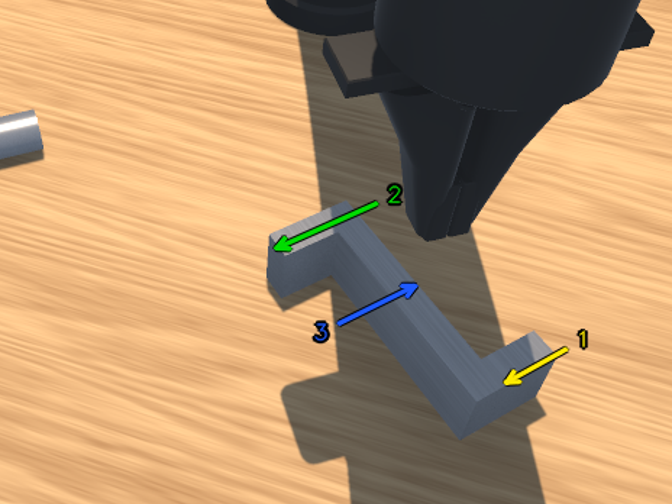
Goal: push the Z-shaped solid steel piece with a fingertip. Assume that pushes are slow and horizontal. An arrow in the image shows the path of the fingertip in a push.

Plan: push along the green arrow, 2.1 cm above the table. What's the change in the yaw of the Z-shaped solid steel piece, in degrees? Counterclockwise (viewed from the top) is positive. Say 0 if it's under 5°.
30
